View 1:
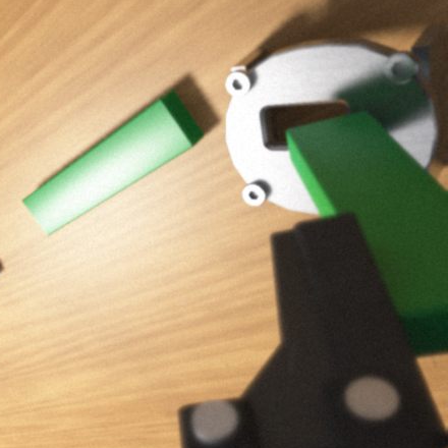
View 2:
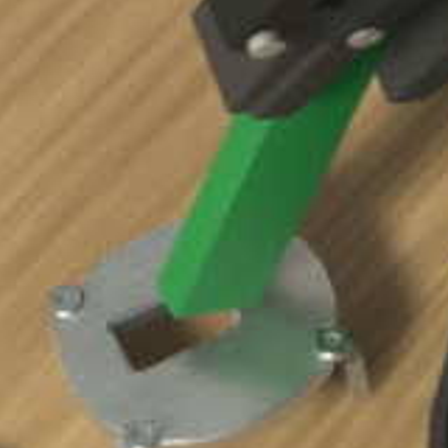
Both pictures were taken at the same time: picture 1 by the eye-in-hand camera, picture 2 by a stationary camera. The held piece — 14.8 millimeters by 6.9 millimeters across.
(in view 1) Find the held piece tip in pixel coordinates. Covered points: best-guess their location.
x=326, y=135
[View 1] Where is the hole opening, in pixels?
x=303, y=127
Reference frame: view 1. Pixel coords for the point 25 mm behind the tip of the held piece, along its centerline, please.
x=362, y=182
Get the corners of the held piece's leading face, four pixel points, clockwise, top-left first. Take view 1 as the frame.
x=288, y=130, x=363, y=112, x=365, y=140, x=292, y=157
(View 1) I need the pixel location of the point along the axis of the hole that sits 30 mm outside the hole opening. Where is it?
x=245, y=193
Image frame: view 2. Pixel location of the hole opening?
x=173, y=323
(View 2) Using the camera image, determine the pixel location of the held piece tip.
x=206, y=297
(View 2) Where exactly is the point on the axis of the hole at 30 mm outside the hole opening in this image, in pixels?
x=140, y=217
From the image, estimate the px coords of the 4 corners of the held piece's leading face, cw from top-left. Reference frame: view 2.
x=157, y=289, x=236, y=276, x=254, y=305, x=175, y=318
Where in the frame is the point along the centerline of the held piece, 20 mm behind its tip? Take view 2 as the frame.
x=251, y=204
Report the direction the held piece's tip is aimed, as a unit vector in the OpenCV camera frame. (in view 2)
[-0.44, 0.63, 0.64]
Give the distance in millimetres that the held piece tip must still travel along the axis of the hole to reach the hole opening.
3.6 mm
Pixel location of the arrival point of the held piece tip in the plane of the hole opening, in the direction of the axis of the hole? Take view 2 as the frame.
x=209, y=309
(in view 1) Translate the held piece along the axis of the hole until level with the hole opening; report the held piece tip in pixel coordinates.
x=332, y=128
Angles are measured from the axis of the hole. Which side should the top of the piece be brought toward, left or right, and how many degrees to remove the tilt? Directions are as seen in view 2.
Left, 29°
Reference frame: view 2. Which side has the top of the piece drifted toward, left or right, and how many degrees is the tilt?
Right, 29°
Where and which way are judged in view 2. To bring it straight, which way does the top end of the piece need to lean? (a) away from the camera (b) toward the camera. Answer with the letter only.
b
